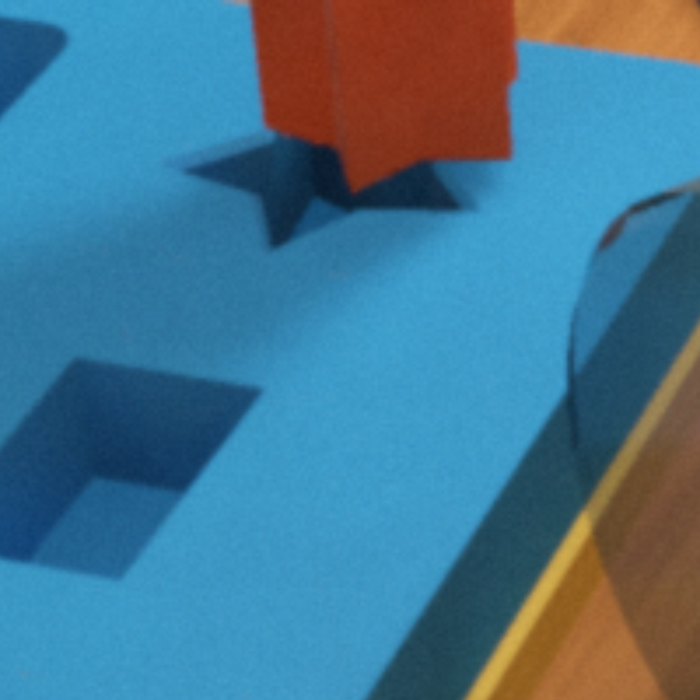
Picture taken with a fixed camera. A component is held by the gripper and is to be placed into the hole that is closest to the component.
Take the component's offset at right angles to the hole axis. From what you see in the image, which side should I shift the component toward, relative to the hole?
The left

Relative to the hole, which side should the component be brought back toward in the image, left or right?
Left

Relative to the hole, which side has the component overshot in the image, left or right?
Right

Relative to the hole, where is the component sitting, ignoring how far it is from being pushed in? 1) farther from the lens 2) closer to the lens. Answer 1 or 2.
1

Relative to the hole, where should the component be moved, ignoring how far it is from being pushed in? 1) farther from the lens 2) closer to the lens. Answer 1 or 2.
2
